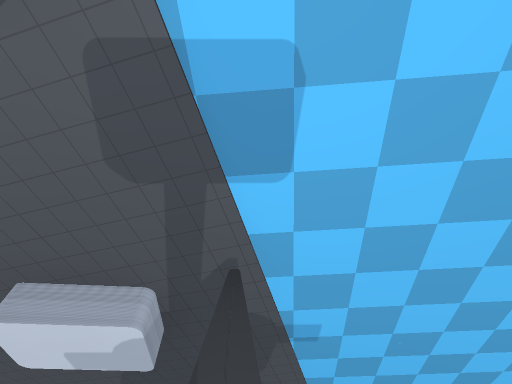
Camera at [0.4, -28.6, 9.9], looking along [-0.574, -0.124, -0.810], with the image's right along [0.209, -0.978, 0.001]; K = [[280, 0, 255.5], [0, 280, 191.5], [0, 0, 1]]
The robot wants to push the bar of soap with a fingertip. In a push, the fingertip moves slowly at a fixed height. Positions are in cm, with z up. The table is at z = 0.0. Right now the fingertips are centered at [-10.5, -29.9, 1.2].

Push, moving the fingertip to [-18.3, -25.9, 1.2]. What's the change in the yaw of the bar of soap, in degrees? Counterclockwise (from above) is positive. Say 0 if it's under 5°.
-13

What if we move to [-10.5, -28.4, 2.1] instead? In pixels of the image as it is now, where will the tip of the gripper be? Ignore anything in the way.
[200, 281]

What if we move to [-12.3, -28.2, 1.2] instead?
[196, 288]

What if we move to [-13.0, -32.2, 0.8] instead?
[268, 298]

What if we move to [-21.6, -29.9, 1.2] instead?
[208, 370]

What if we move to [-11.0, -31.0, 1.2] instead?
[255, 280]
